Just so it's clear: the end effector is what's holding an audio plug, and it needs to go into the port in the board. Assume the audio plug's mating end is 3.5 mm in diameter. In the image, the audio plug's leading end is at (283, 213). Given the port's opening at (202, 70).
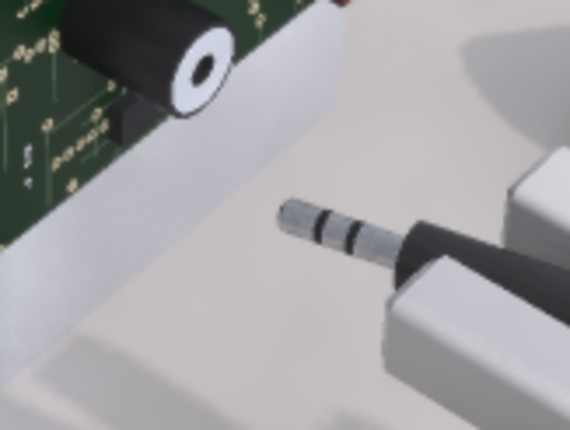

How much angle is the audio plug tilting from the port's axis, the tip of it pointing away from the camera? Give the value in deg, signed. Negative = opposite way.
-3

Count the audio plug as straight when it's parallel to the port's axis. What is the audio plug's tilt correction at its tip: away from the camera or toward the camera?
The tip needs 3° away from the camera.

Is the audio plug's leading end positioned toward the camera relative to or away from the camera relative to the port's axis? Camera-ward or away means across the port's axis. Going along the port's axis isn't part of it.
toward

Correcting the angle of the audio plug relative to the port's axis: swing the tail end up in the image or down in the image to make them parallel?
down

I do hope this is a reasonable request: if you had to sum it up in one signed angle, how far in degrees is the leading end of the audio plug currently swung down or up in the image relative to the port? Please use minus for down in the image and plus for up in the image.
-11°
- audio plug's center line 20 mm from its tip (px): (467, 276)
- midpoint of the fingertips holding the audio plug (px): (465, 250)
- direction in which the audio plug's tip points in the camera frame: [-0.87, -0.27, 0.42]
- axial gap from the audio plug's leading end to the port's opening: 18.1 mm
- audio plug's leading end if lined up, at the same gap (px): (341, 149)
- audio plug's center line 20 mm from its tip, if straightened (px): (447, 310)
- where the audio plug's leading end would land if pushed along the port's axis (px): (143, 130)
